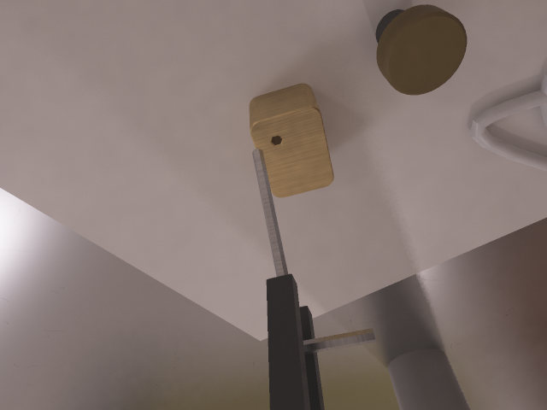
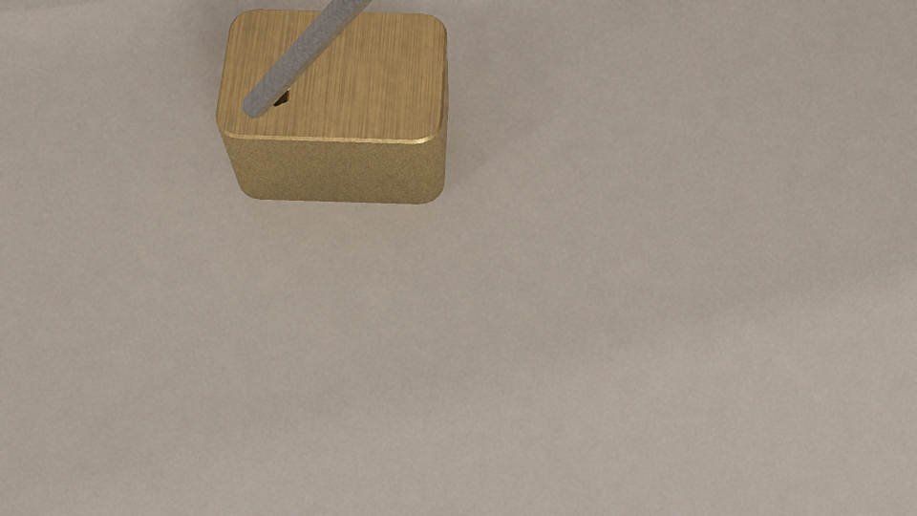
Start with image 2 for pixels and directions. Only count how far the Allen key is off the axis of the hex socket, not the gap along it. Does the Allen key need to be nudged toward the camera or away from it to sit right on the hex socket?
Away from it
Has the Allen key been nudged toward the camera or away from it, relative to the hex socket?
Toward it
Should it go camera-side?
No.
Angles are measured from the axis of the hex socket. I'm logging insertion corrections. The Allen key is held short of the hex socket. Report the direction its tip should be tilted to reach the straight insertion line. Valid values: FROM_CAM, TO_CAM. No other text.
TO_CAM
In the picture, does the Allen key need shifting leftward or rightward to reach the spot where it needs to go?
It needs shifting rightward.
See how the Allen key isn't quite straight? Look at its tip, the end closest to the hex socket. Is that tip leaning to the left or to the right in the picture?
Left
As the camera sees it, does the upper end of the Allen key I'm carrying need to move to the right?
No
